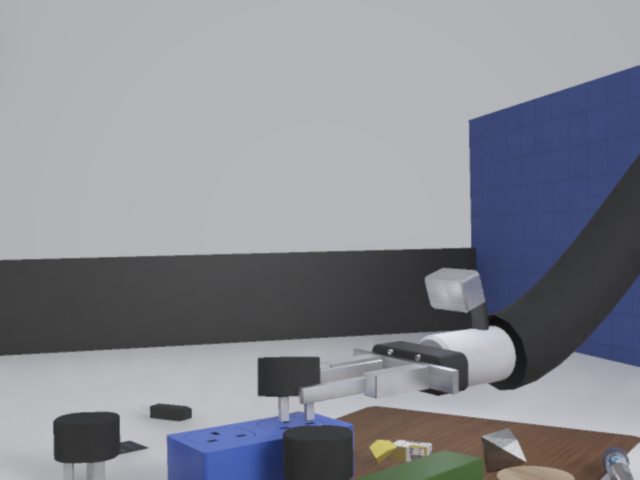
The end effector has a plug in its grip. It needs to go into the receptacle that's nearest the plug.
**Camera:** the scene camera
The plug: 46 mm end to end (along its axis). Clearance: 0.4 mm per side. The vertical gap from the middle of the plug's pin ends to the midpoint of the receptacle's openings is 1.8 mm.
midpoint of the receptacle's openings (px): (290, 423)
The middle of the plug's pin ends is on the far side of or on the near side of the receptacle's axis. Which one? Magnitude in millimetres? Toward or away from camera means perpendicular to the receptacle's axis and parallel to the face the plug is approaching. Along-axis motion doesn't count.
Can't tell exactly from this view: somewhere between 1 mm to the near side and 12 mm to the far side. A closer look or another angle would help.
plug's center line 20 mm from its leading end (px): (289, 392)
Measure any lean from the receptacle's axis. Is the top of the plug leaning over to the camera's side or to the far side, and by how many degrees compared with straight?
To the far side, 10 degrees.
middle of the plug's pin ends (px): (289, 420)
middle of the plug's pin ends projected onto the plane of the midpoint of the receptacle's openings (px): (289, 423)
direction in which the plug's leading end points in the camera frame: [0.02, 0.99, -0.16]
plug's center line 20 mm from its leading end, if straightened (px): (288, 393)
